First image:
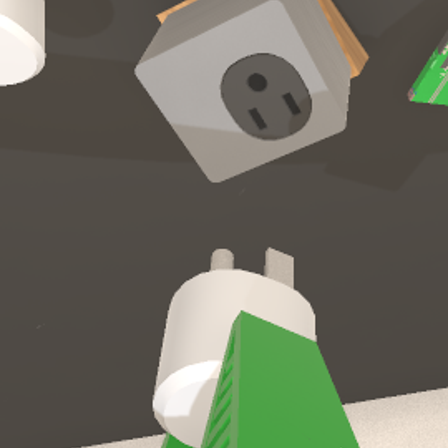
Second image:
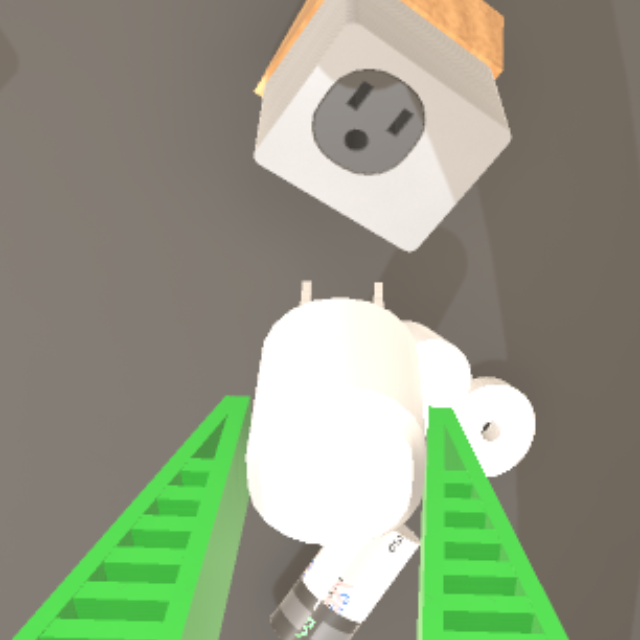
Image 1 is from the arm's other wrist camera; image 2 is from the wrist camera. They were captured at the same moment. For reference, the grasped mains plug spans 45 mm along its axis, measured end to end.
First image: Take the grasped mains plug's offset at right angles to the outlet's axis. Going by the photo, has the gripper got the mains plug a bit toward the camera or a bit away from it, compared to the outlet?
A bit toward the camera, 6 mm.

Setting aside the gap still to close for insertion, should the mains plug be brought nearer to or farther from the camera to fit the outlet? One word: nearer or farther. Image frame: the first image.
farther

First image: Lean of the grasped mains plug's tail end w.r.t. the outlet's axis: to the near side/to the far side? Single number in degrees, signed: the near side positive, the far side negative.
0

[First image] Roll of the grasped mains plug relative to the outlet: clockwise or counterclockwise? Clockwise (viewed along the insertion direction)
Counterclockwise

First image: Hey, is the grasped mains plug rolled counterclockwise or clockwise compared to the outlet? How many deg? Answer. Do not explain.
Counterclockwise, 34°
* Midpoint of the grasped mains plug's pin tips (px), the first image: (246, 264)
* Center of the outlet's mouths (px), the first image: (266, 98)
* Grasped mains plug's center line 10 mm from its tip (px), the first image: (244, 294)
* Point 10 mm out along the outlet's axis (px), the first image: (262, 113)
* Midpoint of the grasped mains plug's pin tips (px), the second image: (342, 319)
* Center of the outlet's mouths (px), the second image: (369, 124)
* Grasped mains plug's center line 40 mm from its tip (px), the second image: (338, 459)
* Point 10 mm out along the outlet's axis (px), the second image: (369, 141)
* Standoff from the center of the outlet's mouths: 90 mm
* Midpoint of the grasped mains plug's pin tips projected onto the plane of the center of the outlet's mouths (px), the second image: (342, 107)
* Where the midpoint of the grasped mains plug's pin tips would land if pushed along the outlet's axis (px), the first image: (288, 88)

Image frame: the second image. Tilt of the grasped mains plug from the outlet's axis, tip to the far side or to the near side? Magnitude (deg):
Far side, 6°

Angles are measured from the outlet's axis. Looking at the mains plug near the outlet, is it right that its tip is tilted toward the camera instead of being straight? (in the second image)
No

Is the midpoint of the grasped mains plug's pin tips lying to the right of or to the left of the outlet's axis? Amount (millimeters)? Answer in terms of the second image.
Left, 7 mm

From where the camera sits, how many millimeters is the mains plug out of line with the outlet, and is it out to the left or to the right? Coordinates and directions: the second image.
7 mm, to the left
